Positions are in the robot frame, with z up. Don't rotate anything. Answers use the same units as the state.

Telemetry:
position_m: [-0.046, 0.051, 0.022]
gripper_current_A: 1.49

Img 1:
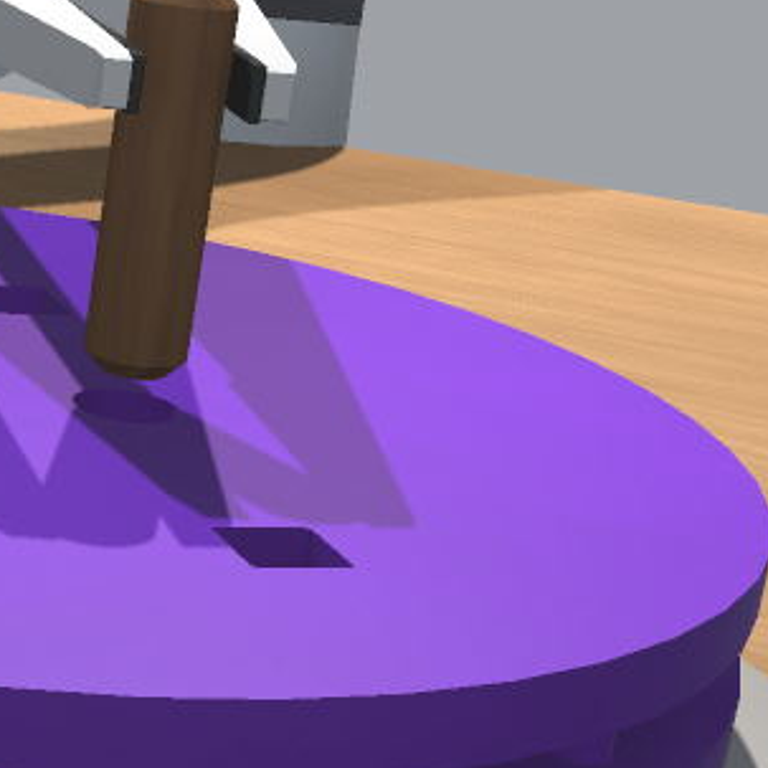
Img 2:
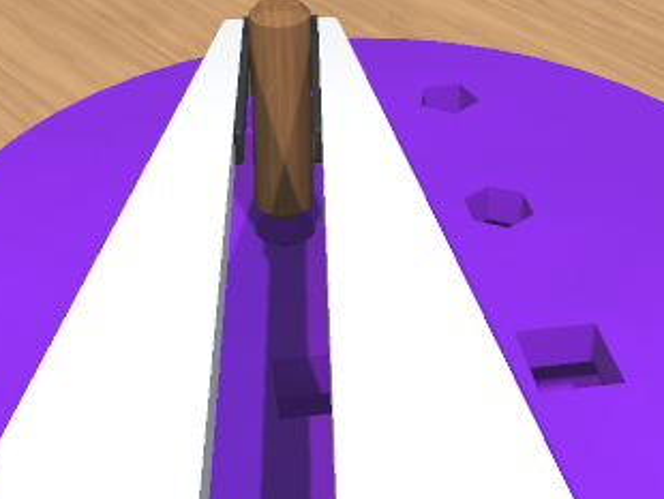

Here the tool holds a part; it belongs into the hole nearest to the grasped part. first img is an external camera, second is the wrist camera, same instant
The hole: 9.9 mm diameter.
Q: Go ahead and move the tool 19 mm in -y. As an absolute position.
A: [-0.046, 0.032, 0.022]
